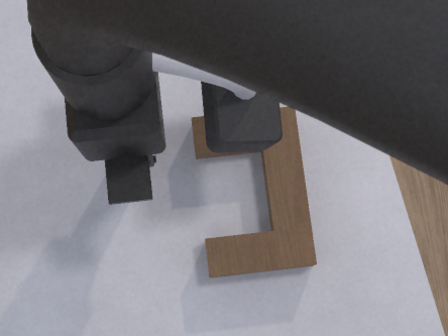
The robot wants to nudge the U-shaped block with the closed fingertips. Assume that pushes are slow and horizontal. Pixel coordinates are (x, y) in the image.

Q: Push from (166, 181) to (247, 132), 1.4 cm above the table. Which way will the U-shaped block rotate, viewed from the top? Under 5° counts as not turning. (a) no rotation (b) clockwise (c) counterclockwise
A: b
